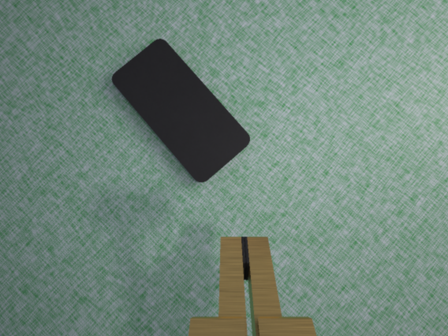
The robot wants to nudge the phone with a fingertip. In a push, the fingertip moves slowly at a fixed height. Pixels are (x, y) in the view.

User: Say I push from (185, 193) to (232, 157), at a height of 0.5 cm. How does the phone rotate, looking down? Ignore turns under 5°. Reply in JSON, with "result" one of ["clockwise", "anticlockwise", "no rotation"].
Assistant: {"result": "anticlockwise"}
